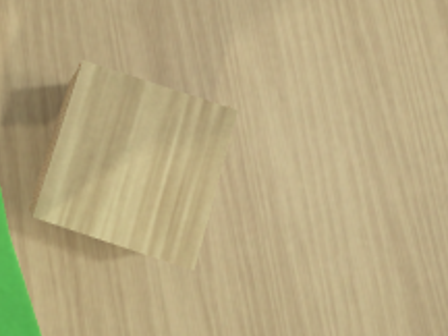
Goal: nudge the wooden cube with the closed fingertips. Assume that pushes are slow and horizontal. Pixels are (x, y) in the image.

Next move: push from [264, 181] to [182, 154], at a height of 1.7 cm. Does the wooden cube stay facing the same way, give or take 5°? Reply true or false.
false
